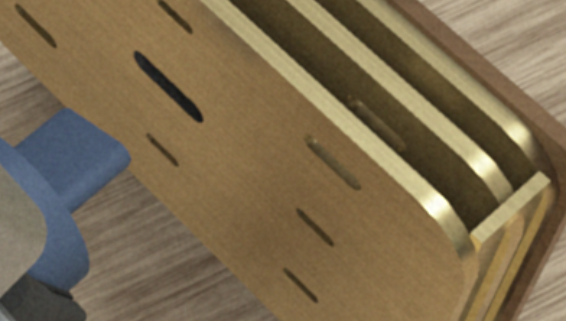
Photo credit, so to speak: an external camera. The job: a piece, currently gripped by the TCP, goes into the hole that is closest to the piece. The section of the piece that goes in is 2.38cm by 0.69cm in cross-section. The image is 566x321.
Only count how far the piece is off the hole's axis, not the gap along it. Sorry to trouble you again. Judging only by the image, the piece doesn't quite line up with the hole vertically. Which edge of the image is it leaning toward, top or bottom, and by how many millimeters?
Top, 1.4 mm

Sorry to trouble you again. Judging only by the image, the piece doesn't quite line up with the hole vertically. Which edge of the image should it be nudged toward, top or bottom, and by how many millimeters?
Bottom, 1.4 mm

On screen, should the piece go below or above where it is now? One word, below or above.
below

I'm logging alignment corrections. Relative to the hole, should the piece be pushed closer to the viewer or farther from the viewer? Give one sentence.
It should be pushed farther from the viewer.

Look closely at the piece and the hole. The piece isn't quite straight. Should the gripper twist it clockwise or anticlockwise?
clockwise

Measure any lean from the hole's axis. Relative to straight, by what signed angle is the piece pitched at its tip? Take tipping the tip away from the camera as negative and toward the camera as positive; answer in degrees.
-3°

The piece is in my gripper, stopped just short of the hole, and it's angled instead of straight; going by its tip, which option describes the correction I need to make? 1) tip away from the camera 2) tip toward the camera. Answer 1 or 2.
2

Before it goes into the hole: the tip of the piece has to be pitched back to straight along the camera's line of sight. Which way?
Toward the lens
